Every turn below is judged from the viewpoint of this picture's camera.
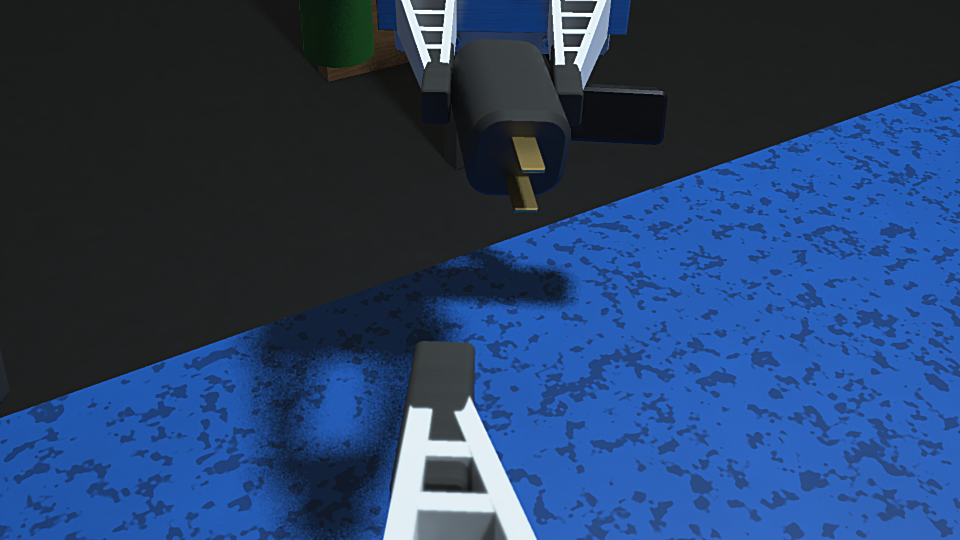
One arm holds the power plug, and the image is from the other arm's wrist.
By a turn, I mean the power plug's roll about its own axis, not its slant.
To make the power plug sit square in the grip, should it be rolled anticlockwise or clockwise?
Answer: Anticlockwise
